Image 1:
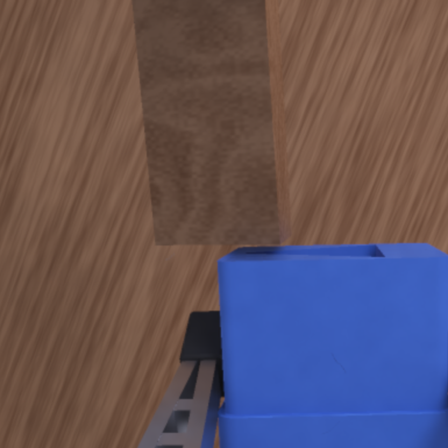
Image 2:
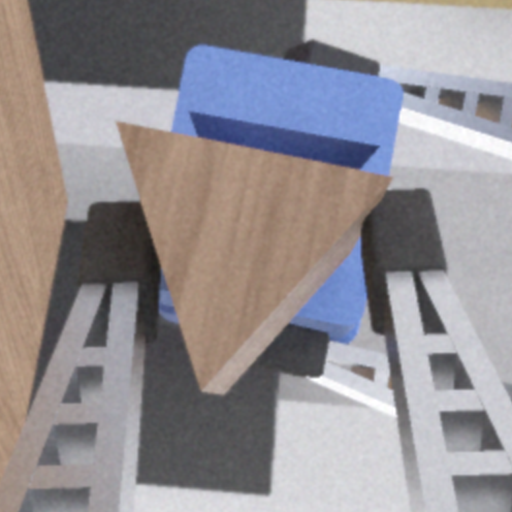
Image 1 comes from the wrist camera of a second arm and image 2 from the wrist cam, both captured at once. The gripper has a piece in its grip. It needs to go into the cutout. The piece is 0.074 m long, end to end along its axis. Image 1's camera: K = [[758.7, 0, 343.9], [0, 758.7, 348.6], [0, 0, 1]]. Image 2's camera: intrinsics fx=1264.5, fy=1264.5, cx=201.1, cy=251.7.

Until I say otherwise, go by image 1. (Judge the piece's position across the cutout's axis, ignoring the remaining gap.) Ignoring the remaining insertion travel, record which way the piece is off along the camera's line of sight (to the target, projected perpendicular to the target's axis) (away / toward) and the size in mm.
Away, 2.2 mm

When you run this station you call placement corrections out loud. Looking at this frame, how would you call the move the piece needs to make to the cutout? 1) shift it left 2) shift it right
2
